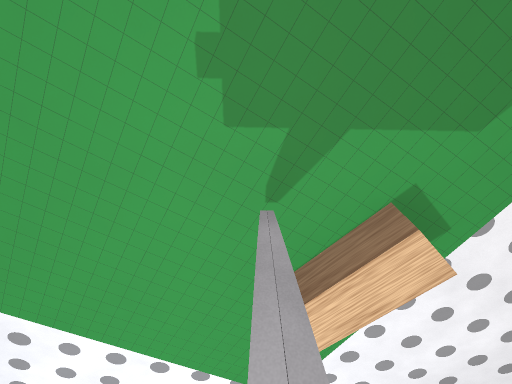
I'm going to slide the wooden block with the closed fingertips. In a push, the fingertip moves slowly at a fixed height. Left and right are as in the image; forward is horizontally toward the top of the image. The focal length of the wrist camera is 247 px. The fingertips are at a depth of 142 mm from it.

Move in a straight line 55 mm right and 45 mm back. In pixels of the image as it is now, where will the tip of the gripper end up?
(347, 273)

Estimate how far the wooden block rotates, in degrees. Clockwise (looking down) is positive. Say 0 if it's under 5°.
12
